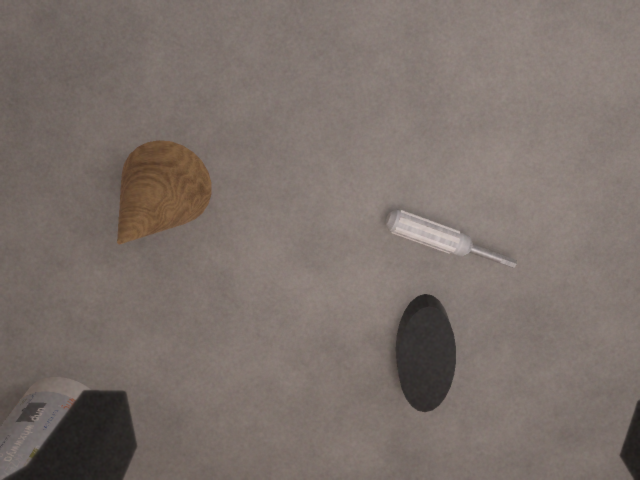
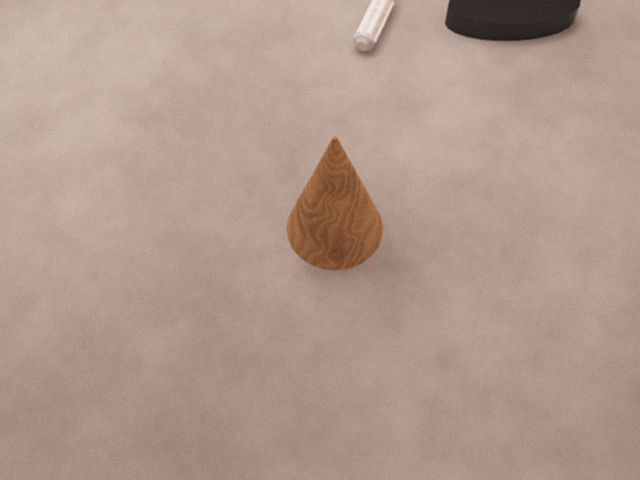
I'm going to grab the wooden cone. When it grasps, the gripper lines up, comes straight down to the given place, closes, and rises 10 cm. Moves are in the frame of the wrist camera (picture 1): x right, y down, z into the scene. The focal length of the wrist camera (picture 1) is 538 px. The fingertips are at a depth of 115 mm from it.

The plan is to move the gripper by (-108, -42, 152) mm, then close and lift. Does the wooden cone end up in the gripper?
Yes
